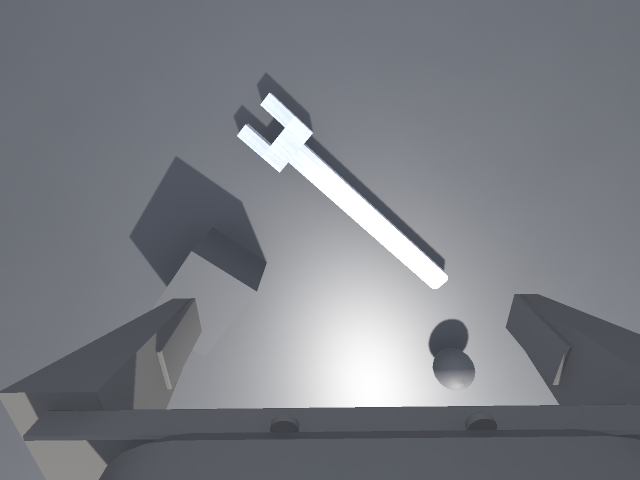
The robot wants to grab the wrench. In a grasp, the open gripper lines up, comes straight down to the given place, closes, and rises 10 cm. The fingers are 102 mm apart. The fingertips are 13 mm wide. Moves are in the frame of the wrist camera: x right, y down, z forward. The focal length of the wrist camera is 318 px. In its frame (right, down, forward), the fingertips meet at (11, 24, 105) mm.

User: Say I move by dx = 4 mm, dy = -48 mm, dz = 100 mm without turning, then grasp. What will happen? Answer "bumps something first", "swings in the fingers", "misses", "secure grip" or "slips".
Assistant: secure grip

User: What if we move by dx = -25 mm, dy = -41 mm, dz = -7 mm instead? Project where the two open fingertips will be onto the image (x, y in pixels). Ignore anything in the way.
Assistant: (111, 186) and (442, 181)

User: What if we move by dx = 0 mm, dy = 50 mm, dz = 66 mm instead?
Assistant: (245, 379) and (436, 377)

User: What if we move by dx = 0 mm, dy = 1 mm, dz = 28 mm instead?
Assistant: (224, 301) and (468, 298)

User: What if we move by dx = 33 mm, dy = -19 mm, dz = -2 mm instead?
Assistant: (298, 256) and (615, 251)

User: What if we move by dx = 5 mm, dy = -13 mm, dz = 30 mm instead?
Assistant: (237, 268) and (477, 264)

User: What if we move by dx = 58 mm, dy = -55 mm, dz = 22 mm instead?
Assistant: (364, 163) and (621, 158)

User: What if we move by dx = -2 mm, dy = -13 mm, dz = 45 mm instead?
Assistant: (232, 264) and (449, 261)
